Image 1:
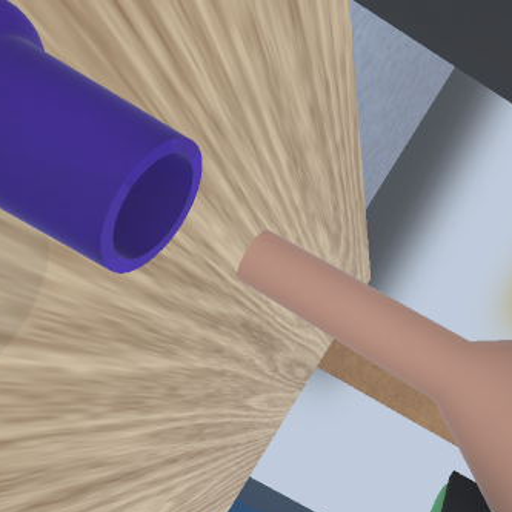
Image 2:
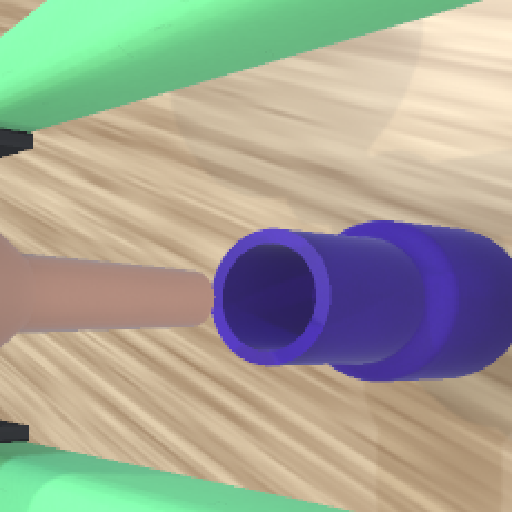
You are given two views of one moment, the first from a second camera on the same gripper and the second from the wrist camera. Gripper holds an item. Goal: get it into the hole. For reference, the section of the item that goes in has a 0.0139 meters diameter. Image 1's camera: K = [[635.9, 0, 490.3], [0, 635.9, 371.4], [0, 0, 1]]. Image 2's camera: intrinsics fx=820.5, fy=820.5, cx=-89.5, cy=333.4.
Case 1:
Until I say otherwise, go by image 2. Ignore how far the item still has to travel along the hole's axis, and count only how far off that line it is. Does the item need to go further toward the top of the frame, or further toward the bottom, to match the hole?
Further toward the top
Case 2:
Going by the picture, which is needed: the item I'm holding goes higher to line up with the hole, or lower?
higher
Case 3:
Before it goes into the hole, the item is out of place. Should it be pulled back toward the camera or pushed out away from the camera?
Pulled back
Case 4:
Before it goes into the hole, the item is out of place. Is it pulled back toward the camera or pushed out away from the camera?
Pushed out
